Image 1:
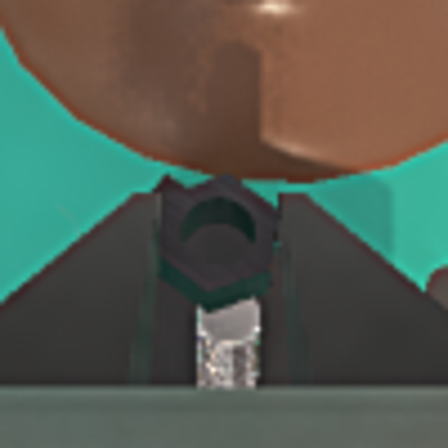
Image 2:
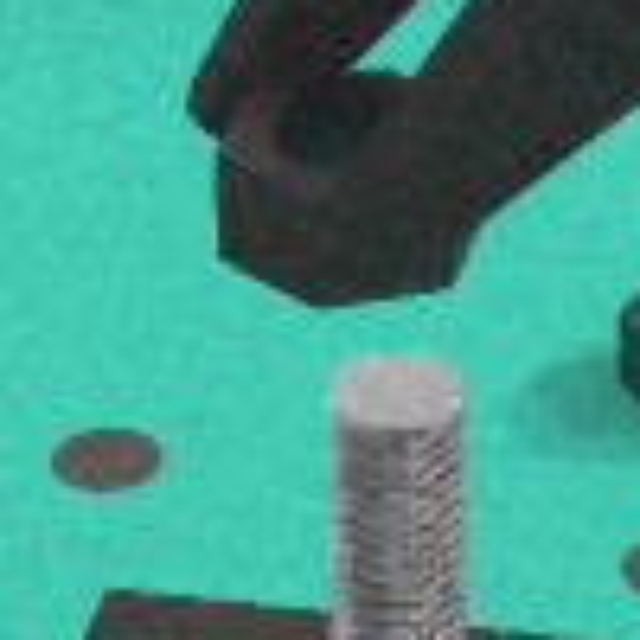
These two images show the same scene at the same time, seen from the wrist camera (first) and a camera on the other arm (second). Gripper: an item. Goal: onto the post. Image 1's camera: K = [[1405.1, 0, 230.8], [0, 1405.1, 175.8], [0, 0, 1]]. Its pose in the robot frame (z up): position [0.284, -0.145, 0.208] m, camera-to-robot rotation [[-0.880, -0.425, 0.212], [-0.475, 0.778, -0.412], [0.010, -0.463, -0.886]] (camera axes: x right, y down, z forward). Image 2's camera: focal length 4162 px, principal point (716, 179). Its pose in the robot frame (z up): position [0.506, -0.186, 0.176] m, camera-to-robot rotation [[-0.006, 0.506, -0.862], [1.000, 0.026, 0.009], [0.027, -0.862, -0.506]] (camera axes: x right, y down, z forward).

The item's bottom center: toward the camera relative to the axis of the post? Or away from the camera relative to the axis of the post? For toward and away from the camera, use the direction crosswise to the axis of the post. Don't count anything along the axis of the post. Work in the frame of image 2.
toward
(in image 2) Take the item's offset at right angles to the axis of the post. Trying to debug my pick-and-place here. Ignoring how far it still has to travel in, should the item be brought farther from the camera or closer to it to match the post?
Farther
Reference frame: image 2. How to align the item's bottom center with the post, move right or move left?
right
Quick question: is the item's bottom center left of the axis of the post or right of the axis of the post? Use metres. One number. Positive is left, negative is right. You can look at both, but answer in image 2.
0.0021
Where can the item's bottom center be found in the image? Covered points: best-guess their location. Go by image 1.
(218, 256)
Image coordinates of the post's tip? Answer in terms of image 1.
(228, 315)
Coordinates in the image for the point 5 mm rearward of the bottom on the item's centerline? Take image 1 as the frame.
(218, 238)
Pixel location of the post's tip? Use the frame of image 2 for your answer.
(394, 387)
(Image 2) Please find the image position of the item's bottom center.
(353, 243)
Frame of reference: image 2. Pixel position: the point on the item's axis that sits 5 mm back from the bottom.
(351, 162)
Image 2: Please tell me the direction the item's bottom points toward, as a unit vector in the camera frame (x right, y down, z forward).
[-0.03, 0.86, 0.51]
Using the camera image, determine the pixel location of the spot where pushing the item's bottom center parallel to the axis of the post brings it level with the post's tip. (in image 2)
(356, 412)
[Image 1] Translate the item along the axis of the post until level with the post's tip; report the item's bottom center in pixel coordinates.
(218, 293)
